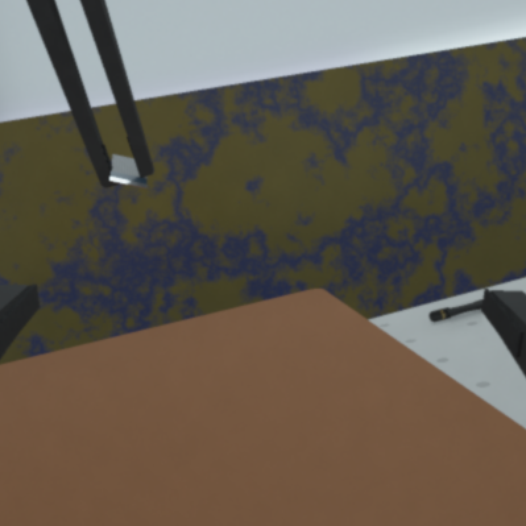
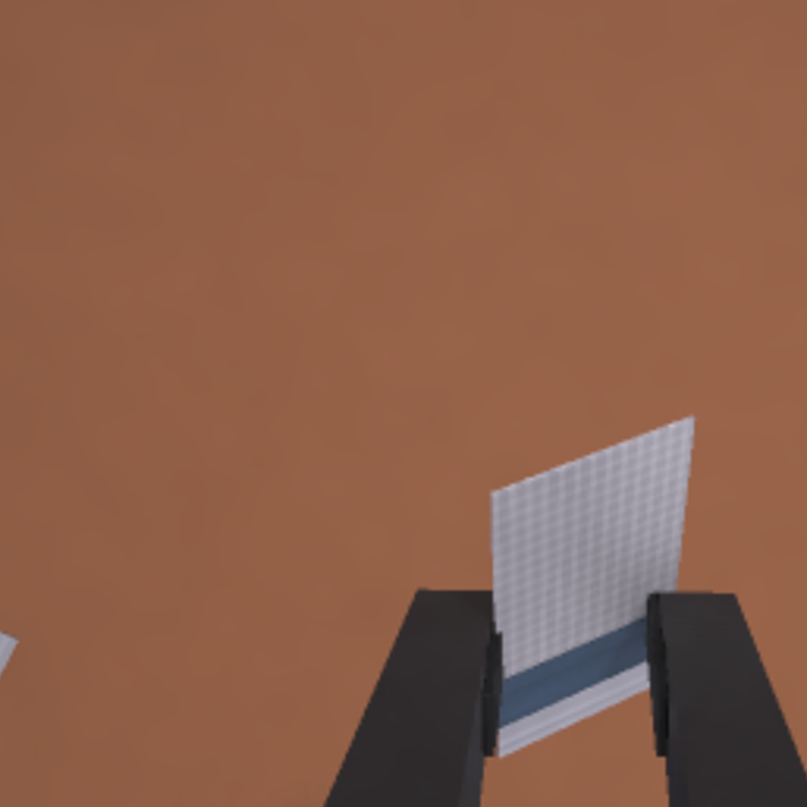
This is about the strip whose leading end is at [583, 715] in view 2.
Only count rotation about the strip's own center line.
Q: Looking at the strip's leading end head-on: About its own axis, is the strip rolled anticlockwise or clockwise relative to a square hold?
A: clockwise
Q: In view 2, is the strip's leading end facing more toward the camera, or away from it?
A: away
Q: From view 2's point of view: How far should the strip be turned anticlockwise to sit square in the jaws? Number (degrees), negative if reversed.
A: -31
